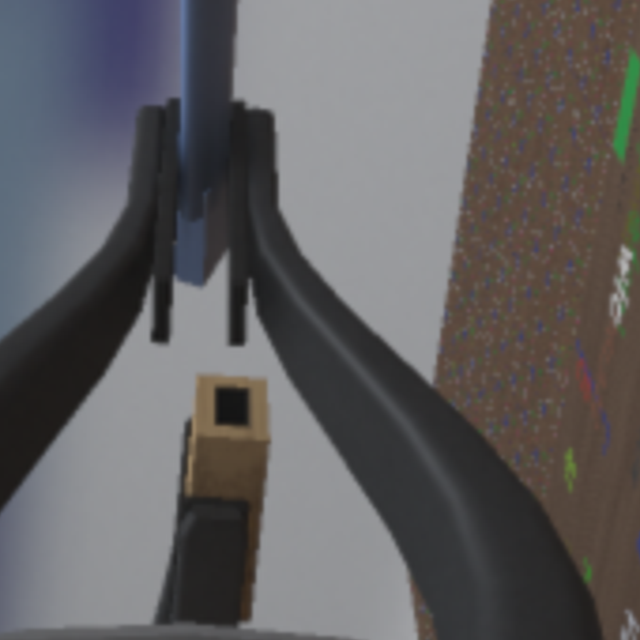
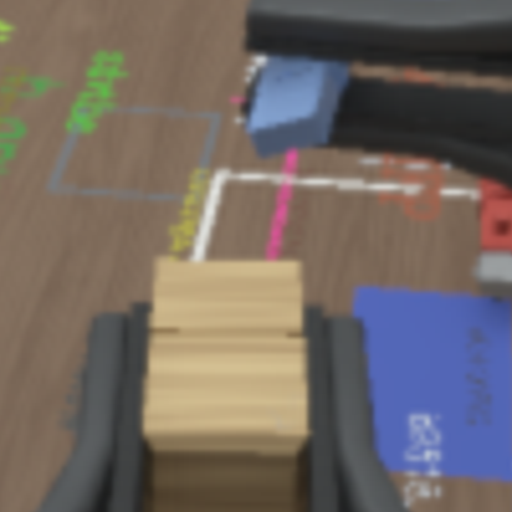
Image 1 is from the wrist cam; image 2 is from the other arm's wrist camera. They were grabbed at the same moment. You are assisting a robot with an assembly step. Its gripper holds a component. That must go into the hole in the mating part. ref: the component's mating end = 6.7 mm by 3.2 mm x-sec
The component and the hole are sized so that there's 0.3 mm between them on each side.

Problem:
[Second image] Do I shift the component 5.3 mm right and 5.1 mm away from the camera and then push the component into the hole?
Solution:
No. That move goes the wrong way. Swing the component's tail end 10 deg left and 3 deg away from the camera, pivoting on its leading end. Twist it 22 deg counterclockwise, as seen from its tail end. Move the component 5.3 mm left and 5.1 mm away from the camera. Then guide it straight in.
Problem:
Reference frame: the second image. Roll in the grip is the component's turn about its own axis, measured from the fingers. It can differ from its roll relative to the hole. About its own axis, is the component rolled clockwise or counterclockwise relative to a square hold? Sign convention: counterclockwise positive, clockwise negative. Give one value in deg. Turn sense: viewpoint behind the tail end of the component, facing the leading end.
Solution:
-22
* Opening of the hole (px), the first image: (232, 405)
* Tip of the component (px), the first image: (201, 266)
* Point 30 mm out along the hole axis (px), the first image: (257, 161)
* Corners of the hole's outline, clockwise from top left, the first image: (216, 386), (248, 388), (249, 426), (216, 424)
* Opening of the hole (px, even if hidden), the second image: (227, 304)
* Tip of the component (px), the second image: (285, 137)
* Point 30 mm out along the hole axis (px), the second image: (230, 134)
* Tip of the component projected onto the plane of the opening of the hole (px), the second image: (290, 249)
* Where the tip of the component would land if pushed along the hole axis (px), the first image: (186, 429)
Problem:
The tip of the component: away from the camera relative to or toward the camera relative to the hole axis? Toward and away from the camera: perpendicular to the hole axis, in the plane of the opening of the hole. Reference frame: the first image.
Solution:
Toward
